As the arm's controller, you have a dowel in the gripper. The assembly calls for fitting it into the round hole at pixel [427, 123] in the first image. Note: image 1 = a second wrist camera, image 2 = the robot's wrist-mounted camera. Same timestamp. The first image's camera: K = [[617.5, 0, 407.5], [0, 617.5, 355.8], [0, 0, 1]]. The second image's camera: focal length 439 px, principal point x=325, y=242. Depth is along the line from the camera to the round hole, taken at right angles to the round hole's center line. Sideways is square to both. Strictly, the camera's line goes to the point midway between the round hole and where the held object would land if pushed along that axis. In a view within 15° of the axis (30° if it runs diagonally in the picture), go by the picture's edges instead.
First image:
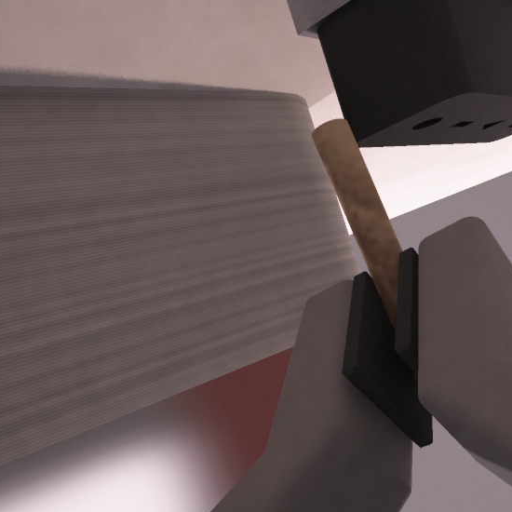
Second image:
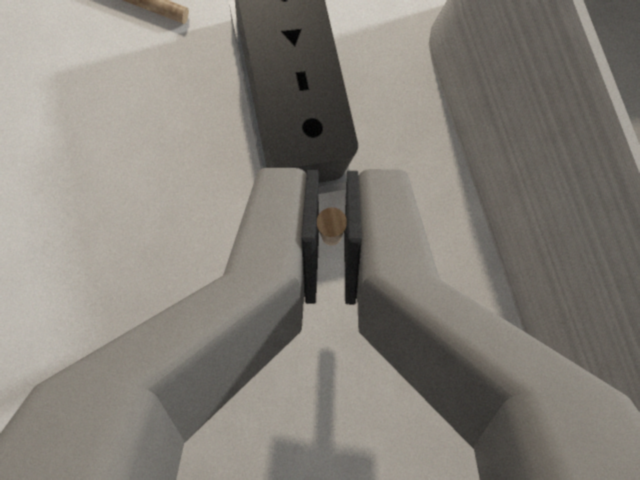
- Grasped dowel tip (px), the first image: x=329, y=129
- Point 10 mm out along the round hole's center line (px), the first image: x=443, y=180
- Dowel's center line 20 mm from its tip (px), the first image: x=388, y=265
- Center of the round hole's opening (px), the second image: x=312, y=127
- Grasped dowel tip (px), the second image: x=331, y=235
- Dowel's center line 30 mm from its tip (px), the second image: x=331, y=225
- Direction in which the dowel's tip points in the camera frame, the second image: [0.01, 0.05, 1.00]
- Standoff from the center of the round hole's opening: 1.5 mm
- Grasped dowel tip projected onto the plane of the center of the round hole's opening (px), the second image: x=330, y=236
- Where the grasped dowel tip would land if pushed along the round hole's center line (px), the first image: x=325, y=117

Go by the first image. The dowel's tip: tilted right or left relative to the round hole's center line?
Left

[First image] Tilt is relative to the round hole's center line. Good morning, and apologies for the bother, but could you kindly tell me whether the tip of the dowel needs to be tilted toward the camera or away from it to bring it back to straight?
Toward

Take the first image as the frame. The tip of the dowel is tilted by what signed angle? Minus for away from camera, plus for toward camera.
-9°

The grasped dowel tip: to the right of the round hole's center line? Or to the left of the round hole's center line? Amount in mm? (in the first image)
Left, 14.4 mm

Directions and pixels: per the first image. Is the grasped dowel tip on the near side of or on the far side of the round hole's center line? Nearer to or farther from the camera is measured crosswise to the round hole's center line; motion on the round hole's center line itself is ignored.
Near side

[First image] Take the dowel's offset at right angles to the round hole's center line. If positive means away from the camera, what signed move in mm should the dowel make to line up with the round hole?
+26.1 mm

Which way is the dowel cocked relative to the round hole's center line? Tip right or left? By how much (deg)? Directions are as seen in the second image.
Right, 6°
